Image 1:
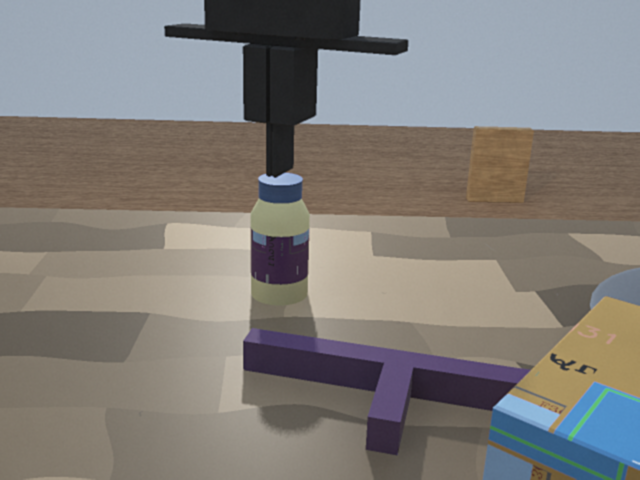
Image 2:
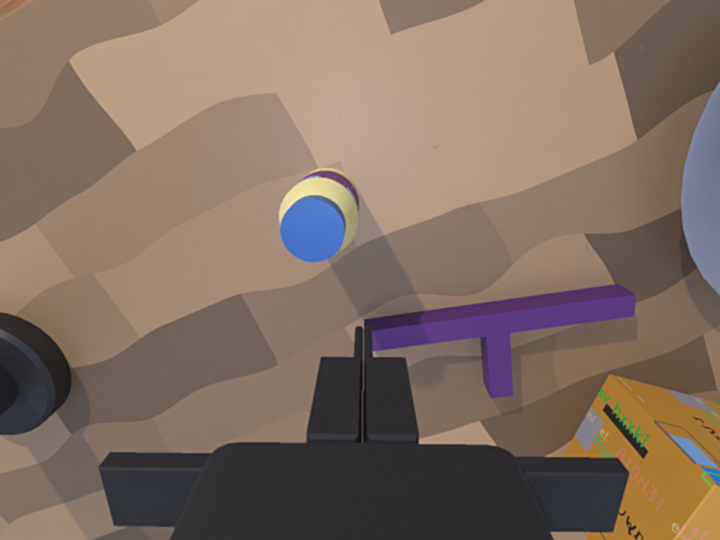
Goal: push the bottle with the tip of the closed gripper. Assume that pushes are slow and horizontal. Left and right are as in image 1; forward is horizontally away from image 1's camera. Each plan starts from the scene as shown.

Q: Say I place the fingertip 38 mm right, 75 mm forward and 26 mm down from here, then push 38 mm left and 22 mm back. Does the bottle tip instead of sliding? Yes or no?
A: Yes

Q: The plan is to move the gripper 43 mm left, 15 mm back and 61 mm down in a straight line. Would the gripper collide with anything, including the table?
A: No.
